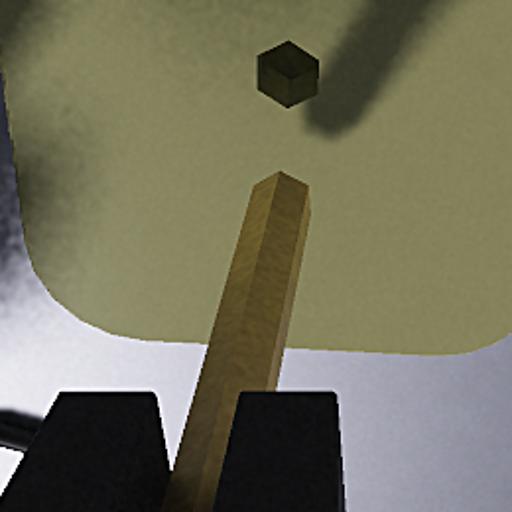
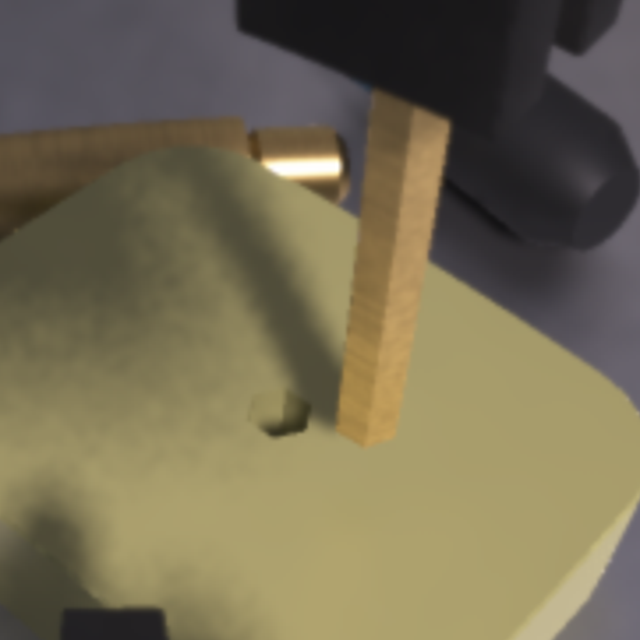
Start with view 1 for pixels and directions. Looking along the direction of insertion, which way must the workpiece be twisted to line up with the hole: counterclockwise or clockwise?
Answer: clockwise
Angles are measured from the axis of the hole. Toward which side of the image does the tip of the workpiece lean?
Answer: Right
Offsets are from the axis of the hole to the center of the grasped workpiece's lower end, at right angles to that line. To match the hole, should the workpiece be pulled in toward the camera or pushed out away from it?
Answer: Pulled in
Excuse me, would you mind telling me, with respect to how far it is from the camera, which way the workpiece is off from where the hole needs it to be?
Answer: Too far from the camera
